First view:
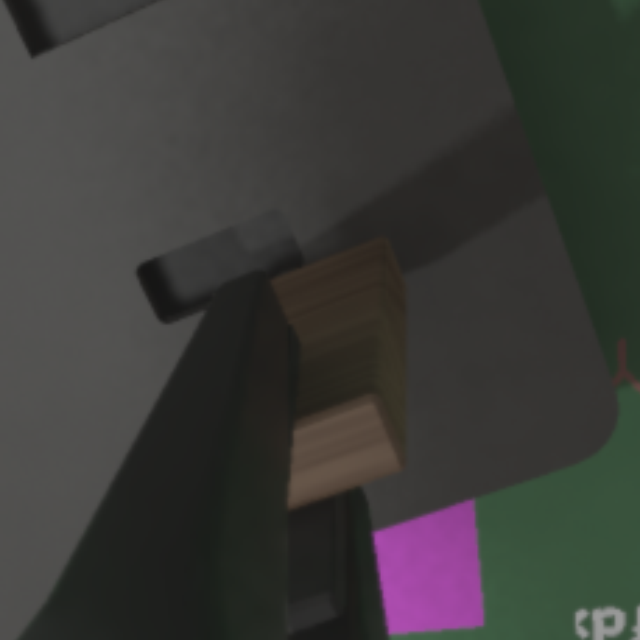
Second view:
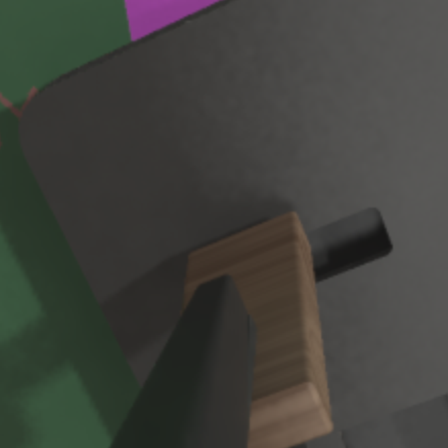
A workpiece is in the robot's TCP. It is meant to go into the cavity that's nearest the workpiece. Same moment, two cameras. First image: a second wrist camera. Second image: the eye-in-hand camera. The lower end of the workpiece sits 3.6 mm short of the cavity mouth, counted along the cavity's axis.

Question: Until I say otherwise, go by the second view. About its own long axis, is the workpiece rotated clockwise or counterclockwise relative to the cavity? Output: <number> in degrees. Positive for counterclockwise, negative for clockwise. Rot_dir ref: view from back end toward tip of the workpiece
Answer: 0
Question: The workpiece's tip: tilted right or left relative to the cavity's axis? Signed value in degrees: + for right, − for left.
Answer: -2
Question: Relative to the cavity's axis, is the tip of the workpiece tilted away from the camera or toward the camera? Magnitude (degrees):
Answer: toward, 4 degrees
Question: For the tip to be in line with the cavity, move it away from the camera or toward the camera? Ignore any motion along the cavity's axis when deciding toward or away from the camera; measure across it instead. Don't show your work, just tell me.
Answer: away
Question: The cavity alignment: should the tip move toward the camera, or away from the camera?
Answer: away
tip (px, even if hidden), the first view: [323, 290]
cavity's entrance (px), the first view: [219, 268]
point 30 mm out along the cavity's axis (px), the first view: [194, 370]
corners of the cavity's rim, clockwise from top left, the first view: [131, 266], [281, 206], [308, 269], [161, 327]
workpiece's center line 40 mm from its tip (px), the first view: [300, 413]
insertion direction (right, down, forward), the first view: [0.09, -0.46, 0.89]
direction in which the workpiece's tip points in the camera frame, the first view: [0.12, -0.39, 0.91]
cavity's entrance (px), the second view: [328, 251]
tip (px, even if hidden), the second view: [249, 250]
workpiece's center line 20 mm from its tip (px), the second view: [248, 307]
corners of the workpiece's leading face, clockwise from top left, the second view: [191, 254], [292, 213], [307, 247], [207, 286]
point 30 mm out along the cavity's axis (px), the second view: [335, 323]
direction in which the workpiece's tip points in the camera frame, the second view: [0.05, -0.52, 0.85]
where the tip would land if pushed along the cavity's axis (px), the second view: [250, 243]
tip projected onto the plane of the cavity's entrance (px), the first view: [324, 279]
